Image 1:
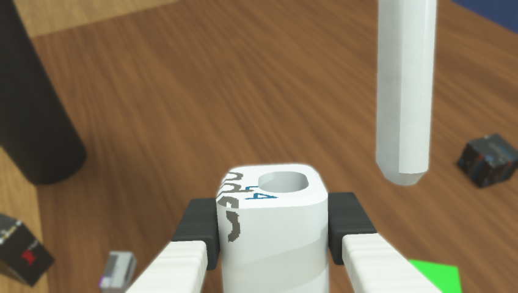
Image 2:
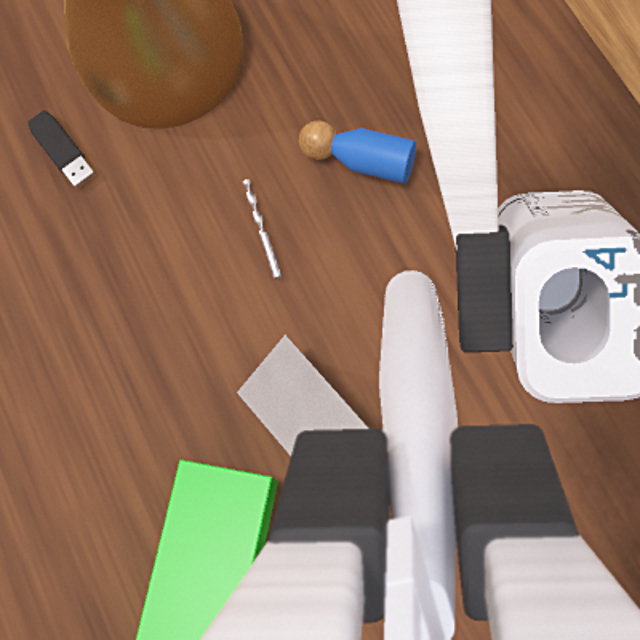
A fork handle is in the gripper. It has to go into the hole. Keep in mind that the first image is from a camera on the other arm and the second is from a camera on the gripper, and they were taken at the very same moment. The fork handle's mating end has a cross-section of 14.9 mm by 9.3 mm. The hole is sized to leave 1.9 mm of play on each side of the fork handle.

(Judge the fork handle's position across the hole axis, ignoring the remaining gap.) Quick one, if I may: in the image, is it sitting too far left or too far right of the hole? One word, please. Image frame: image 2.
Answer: left

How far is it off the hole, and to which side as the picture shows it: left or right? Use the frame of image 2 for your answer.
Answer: 27.8 mm to the left

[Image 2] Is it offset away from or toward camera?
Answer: Toward

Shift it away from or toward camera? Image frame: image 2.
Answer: Away

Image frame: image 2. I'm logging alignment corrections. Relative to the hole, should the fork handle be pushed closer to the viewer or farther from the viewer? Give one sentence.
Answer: It should be pushed farther from the viewer.

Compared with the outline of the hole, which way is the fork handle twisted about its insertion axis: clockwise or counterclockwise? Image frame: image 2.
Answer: It's twisted counterclockwise.

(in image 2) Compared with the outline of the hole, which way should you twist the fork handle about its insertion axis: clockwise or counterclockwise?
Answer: Twist it clockwise.

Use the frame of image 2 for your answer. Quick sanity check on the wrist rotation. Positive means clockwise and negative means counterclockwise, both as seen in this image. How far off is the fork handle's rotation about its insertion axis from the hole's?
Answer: -12°

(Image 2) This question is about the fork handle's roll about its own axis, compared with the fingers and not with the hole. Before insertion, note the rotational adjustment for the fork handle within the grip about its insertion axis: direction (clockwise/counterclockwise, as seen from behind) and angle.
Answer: Clockwise, 12°

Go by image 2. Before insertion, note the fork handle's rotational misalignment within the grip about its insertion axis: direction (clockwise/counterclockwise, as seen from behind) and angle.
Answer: Counterclockwise, 12°

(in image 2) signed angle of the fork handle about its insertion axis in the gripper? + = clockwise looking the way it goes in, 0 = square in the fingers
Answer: -12°
